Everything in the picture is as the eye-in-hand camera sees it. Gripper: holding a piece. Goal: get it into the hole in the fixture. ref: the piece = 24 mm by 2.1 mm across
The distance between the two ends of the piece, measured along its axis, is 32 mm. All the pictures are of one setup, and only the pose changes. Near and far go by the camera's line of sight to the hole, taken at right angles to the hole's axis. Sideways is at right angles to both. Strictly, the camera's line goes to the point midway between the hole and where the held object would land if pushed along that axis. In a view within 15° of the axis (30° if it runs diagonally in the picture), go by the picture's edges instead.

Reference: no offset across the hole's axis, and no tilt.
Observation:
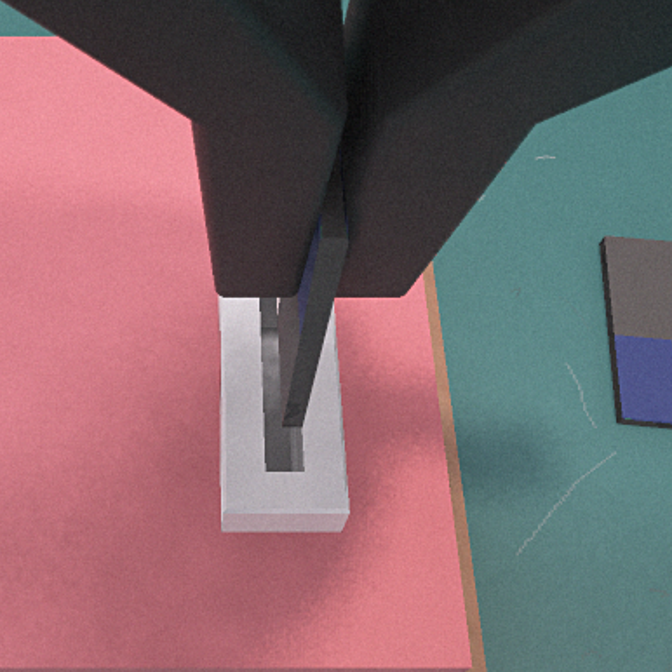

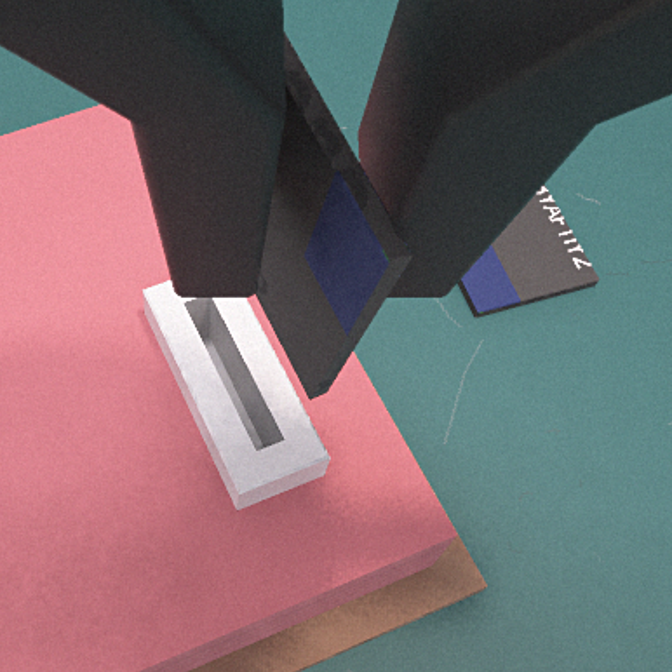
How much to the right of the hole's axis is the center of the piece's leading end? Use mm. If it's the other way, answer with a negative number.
3.6
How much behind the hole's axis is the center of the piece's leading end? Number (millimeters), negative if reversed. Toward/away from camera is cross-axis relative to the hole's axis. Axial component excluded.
-8.2
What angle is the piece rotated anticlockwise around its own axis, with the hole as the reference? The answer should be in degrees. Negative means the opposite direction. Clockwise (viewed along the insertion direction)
2
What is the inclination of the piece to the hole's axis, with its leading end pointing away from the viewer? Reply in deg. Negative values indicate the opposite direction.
8
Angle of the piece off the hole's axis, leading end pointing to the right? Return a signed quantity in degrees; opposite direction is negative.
-4
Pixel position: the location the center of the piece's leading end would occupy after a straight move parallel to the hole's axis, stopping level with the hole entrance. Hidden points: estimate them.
[252, 422]
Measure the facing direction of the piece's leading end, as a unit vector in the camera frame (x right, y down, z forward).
[-0.06, 0.29, 0.95]

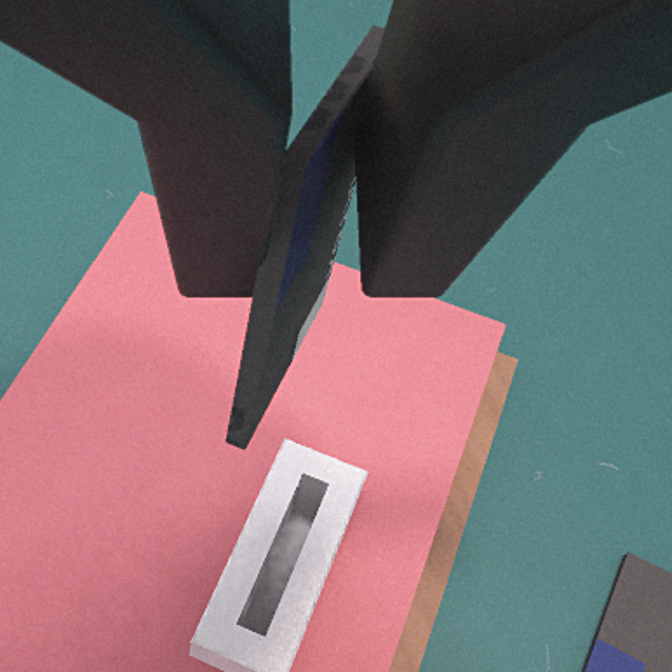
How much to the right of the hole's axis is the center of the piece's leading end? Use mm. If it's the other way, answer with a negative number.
-6.6
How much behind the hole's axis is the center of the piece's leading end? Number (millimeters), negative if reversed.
0.0
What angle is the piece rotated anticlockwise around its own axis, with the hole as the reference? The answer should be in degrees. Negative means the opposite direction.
0
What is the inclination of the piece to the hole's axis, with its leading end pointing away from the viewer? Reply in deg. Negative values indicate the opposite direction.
-10
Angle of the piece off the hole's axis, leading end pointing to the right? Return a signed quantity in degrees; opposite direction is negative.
0
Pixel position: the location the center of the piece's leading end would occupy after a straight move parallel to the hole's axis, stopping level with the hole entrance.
[241, 538]
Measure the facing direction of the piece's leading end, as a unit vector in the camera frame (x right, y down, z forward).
[-0.09, 0.65, 0.76]

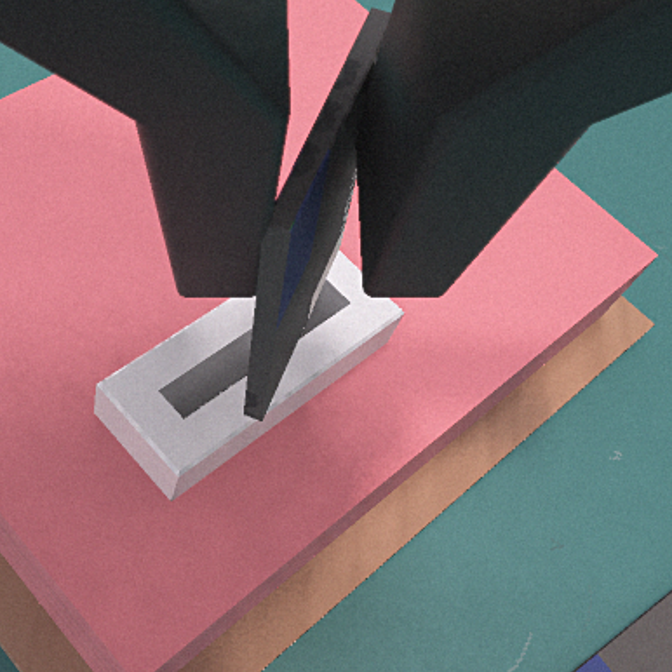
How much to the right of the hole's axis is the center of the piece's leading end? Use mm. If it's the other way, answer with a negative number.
2.9
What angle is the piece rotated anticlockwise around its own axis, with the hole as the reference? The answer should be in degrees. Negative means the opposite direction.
26
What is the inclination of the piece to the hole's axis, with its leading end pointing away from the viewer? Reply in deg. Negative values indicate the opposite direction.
6
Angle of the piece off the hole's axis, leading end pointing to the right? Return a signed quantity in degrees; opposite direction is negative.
6
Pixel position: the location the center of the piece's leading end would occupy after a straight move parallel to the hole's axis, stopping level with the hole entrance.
[283, 353]
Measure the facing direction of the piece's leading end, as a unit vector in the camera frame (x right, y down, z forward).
[0.00, 0.43, 0.90]

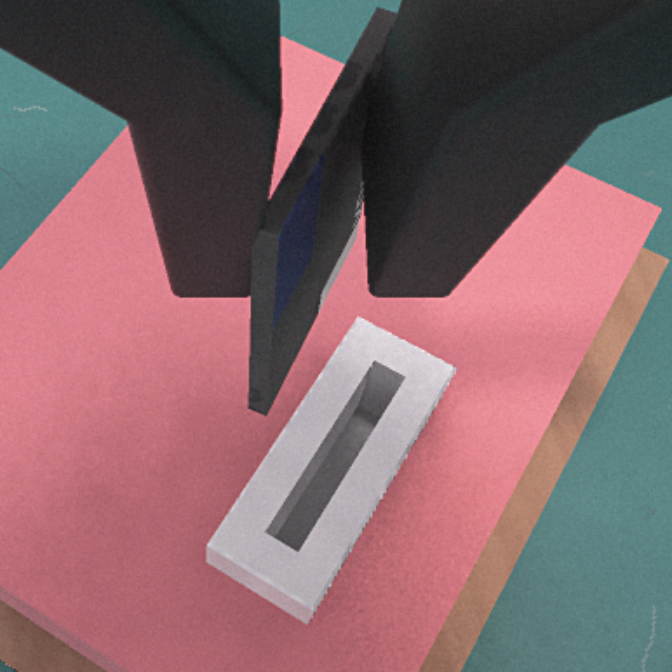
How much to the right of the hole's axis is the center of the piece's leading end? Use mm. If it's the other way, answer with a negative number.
-7.5
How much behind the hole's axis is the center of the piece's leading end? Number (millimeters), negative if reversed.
7.8
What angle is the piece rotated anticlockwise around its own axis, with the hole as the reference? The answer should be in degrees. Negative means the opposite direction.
6
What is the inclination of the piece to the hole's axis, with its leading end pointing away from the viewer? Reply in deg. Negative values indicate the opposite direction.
2
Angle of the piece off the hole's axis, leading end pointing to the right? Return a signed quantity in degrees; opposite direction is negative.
2
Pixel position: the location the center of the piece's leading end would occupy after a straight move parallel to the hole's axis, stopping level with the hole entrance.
[292, 379]
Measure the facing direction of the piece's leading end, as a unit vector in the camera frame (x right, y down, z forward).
[0.04, 0.40, 0.92]
